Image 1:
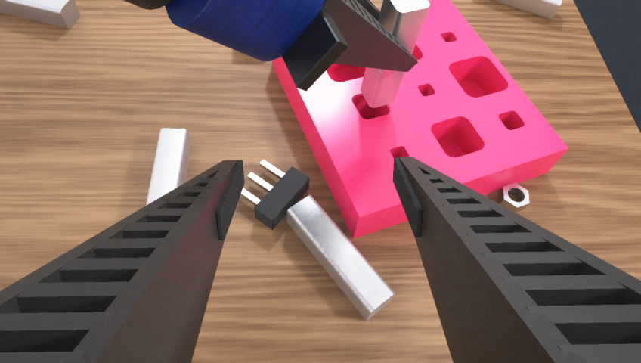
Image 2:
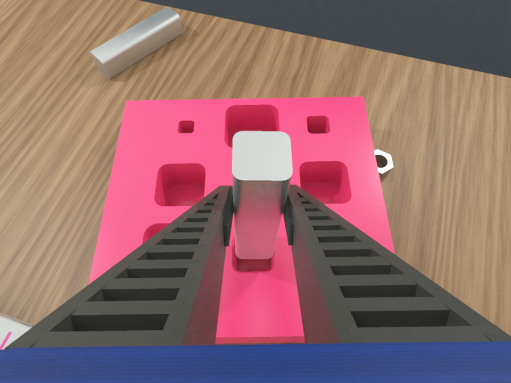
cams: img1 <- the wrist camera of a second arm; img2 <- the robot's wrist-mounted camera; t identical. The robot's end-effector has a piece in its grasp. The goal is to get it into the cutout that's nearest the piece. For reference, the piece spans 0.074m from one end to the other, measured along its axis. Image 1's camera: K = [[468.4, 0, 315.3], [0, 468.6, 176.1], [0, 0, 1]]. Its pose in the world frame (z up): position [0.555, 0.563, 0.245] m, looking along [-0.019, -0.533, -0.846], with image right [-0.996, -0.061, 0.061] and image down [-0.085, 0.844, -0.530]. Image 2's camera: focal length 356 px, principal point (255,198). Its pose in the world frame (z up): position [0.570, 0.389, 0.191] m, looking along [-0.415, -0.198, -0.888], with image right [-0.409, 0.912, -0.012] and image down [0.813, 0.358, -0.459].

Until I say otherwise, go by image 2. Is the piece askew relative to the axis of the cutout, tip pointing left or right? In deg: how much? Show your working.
Tip at (254,241)
50 mm back along its center line: (258,192)
If it were straight, that would be at (251,192)
The difference has a component of 6.7 px right
At about 2.74 px/mm, that's 6.7 / 2.74 = 2.4 mm
Its tail end leans asin(2.4 / 50) = 3° that way, so its tip points left
Final answer: Left, 3 degrees
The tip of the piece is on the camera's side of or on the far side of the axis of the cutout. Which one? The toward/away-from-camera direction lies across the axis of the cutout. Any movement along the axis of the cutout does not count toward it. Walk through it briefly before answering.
Image 2: tip at (254,241), cutout at (253,252)
Image 1: tip at (377,94), cutout at (371,104)
Let g be the gap along the axis, d the offset away from image 2's camera, and s the offset to the right in image 2
s ≈ 0.8 mm
In image 2 it looks 5.2 mm out along the axis: 0.32 g + 0.95 d - 0.01 s = 5.2
In image 1 it looks 6.9 mm out along the axis: 0.67 g + 0.45 d - 0.59 s = 6.9
Solving: g = 9.5 mm, d = 2.3 mm
Final answer: Far side
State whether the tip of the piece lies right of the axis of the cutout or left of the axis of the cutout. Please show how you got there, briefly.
Tip at (254,241), cutout at (253,252)
Gap along the axis ≈ 9.5 mm
Pushed straight in, it lands at (254,247)
Its miss has a component of 1.6 px right
Scale that way ≈ 1.96 px/mm
Offset = 1.6 / 1.96 = 0.8 mm
Final answer: Right
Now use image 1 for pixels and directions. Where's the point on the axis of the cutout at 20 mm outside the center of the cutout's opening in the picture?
(376,82)
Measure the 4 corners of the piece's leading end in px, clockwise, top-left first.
(358,87), (384,80), (396,102), (370,109)
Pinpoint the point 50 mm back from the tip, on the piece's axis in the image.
(396,34)
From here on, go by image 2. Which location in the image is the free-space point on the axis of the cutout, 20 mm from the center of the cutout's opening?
(252,237)
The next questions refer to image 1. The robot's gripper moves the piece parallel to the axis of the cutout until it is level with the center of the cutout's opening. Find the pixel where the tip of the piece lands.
(375,104)
